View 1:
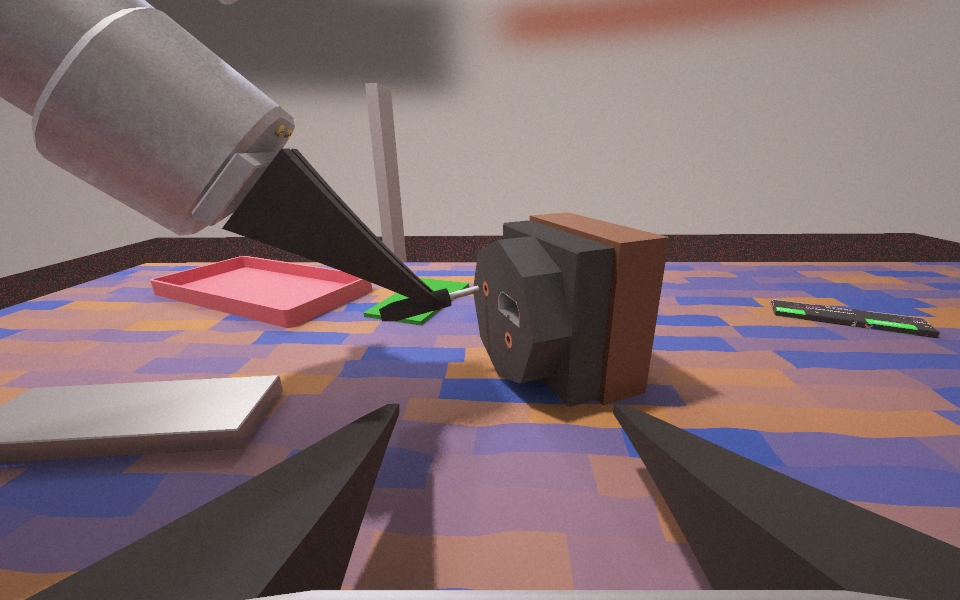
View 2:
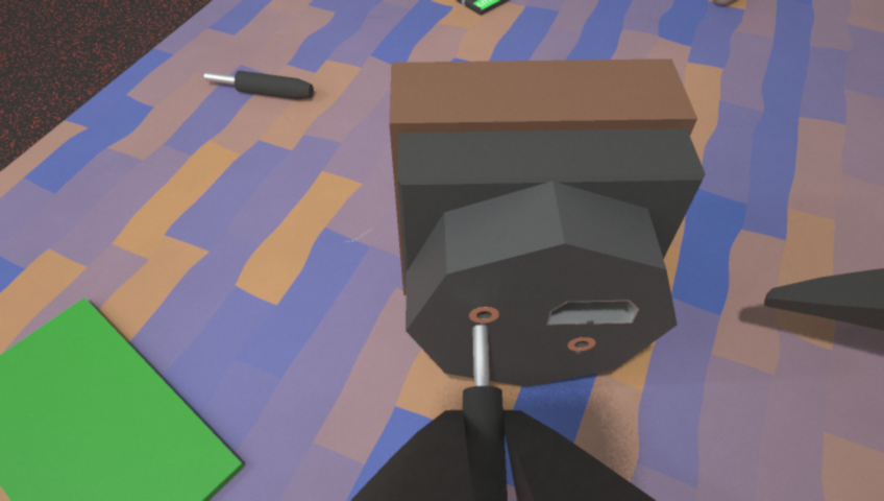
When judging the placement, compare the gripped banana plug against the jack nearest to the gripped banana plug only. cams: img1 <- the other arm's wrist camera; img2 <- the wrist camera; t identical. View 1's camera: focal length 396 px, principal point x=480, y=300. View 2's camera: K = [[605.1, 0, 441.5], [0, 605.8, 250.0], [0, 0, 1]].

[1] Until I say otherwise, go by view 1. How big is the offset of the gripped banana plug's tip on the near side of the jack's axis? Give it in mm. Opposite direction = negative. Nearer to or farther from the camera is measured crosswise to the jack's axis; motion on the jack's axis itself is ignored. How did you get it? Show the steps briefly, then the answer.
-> View 1: tip at x=478, y=288, jack at x=485, y=288
View 2: tip at x=480, y=326, jack at x=484, y=315
Let g be the gap along the axis, d the offset away from view 1's camera, and s the offset downward in view 1
s ≈ -0.6 mm
In view 1 it looks 3.8 mm out along the axis: 0.94 g + 0.35 d = 3.8
In view 2 it looks -1.3 mm across the axis (right is positive): -0.97 d + 0.26 s = -1.3
Solving: g = 3.6 mm, d = 1.2 mm
Answer: -1.2

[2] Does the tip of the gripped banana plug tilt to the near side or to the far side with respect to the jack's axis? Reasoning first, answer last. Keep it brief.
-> If it were straight, the gripped banana plug would be seen about 71° from end-on
It's seen about 75° from end-on
Its rear end leans 75 - 71 = 4° to the far side, so its tip points to the near side
Answer: Near side

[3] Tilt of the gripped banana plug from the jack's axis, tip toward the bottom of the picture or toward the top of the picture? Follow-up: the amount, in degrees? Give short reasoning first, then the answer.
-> Tip at x=478, y=288
50 mm back along its center line: x=390, y=312
If it were straight, that would be at x=389, y=302
The difference has a component of 10.7 px toward the bottom of the picture
At about 1.91 px/mm, that's 10.7 / 1.91 = 5.6 mm
Its rear end leans asin(5.6 / 50) = 6° that way, so its tip points toward the top of the picture
Answer: Up, 6 degrees
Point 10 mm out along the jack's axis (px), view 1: x=469, y=291
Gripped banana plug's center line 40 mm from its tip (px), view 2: x=485, y=482
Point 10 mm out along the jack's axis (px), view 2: x=486, y=347
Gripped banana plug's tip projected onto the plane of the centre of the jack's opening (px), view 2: x=479, y=314
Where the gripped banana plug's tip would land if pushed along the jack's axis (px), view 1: x=484, y=287
